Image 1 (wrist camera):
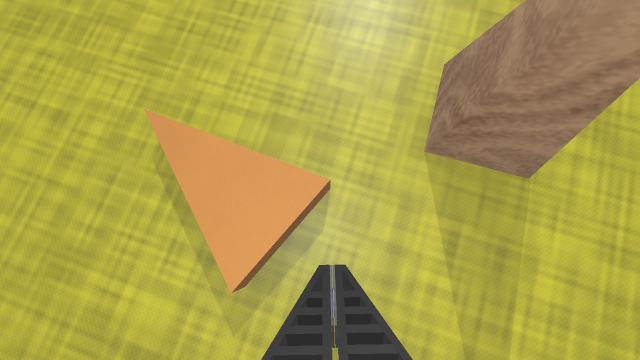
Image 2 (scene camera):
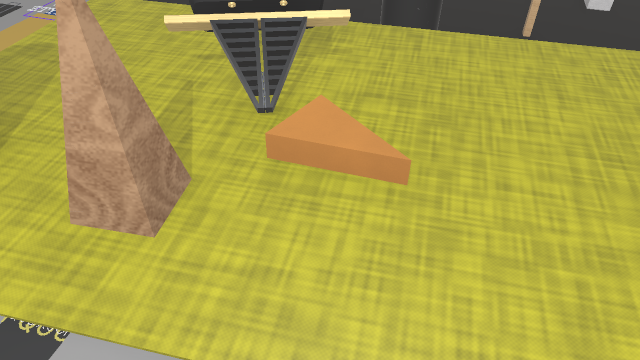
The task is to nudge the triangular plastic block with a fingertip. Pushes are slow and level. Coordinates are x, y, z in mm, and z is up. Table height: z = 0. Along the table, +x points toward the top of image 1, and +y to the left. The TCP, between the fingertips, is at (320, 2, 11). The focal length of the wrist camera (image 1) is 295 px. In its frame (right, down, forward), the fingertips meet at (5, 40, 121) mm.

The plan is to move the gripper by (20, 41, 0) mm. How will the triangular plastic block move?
It slides, and turns clockwise by about 20° (seen from above).
